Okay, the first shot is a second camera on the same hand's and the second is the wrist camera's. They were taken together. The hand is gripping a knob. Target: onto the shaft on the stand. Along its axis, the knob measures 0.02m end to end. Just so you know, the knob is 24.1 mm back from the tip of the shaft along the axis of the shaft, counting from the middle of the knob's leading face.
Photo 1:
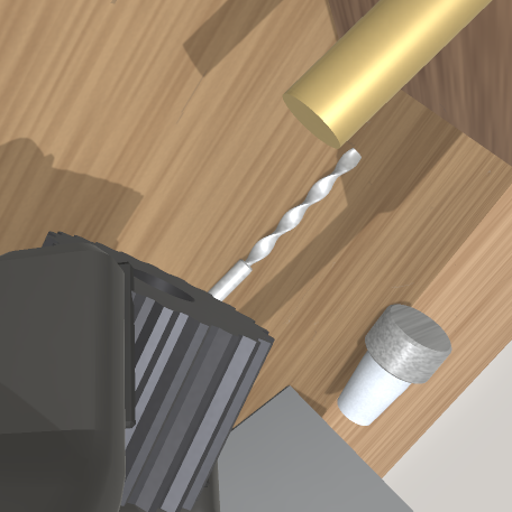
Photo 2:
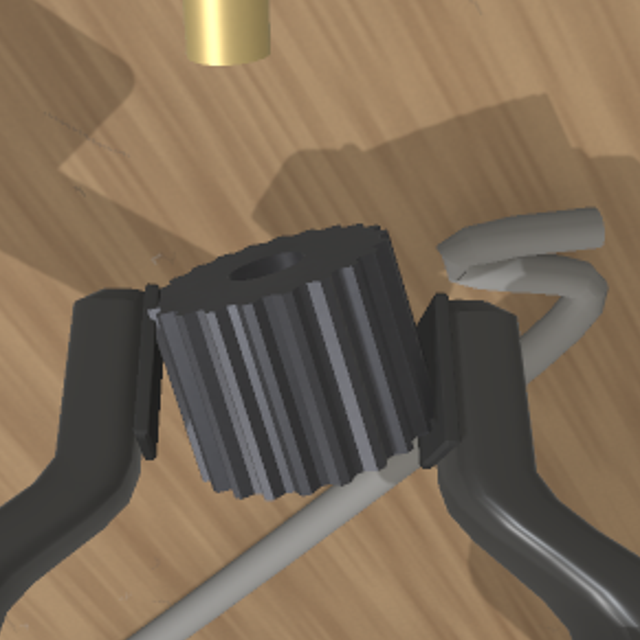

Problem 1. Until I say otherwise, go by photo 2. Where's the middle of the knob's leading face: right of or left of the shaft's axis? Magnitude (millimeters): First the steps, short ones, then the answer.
Leading end at (266, 266), shaft at (228, 53)
Gap along the axis ≈ 24.1 mm
Pushed straight on, it lands at (256, 52)
Its miss has a component of 28.0 px right
Scale that way ≈ 10.12 px/mm
Offset = 28.0 / 10.12 = 2.8 mm
Answer: Right, 2.8 mm

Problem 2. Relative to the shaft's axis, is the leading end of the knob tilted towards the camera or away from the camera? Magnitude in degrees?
Away, 16°

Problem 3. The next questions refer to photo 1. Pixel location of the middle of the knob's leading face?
(159, 283)

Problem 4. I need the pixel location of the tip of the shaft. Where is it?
(310, 121)

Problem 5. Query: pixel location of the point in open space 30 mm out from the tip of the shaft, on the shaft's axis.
(112, 313)

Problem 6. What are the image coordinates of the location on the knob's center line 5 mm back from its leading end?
(140, 324)

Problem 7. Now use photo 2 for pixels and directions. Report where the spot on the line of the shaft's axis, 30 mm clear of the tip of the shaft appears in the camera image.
(243, 313)

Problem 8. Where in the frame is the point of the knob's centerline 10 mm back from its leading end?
(292, 351)

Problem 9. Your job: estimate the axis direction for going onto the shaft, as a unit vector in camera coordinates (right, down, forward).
[-0.05, -0.92, -0.38]

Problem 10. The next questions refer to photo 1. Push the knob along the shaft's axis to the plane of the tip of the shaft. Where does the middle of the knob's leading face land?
(315, 132)

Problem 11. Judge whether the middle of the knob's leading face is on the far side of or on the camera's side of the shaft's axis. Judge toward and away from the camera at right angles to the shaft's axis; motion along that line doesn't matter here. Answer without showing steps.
Far side
